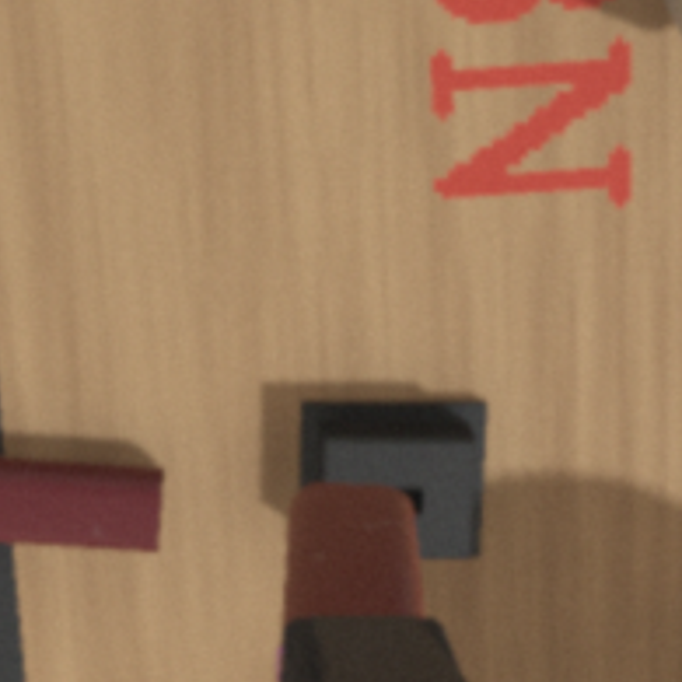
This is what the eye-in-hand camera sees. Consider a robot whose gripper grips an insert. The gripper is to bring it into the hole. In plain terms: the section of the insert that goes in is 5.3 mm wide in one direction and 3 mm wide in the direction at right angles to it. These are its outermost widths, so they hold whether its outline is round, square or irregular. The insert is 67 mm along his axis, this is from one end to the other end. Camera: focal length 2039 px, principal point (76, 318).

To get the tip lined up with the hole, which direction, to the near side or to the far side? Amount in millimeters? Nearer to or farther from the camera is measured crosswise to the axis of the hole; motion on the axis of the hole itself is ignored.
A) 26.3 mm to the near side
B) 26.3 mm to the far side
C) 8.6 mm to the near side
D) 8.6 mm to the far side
B
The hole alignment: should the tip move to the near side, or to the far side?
Far side
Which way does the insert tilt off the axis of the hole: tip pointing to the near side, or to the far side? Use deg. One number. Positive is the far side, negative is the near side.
4
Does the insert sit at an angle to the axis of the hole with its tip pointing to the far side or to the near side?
Far side
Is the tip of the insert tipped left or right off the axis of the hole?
Right
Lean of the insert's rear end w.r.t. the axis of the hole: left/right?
Left
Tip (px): (350, 501)
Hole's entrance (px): (397, 501)
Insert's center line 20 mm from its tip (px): (352, 599)
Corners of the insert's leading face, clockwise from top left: (316, 481), (385, 484), (383, 521), (315, 518)
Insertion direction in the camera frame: [0.03, -0.29, 0.96]
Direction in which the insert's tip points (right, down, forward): [0.12, -0.25, 0.96]
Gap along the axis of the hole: 60.1 mm
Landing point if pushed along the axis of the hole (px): (296, 288)
